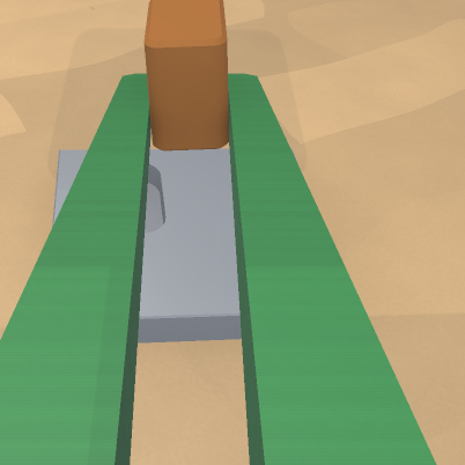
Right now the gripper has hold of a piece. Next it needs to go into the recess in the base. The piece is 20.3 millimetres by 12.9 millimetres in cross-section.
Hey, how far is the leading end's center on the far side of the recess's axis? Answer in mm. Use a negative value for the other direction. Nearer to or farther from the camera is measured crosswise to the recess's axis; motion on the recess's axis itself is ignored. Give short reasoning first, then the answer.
Leading end at [190, 120], recess at [121, 195]
Gap along the axis ≈ 35.2 mm
Pushed straight in, it lands at [180, 269]
Its miss has a component of 71.3 px nearer to the camera
Scale that way ≈ 3.01 px/mm
Offset = 71.3 / 3.01 = 23.7 mm
=> -23.7
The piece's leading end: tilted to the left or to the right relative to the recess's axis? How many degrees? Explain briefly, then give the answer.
Leading end at [190, 120]
20 mm back along its center line: [185, 16]
If it were straight, that would be at [198, 16]
The difference has a component of 12.8 px to the left
At about 6.09 px/mm, that's 12.8 / 6.09 = 2.1 mm
Its top leans asin(2.1 / 20) = 6° that way, so its leading end points to the right
=> Right, 6°
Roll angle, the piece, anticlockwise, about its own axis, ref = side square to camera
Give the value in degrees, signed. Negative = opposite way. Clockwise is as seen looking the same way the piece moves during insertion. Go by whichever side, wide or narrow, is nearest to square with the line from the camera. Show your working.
Across its leading end, its midline runs from [159, 121] to [222, 119]
Square to the camera, that would run from [159, 121] to [222, 118]
So it's rolled about 2° clockwise
=> -2
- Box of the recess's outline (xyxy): [76, 162, 167, 234]
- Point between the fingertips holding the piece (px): [189, 83]
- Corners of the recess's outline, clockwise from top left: [80, 162], [159, 162], [167, 232], [76, 234]
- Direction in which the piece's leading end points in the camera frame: [0.04, 0.86, 0.51]
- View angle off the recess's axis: 53°
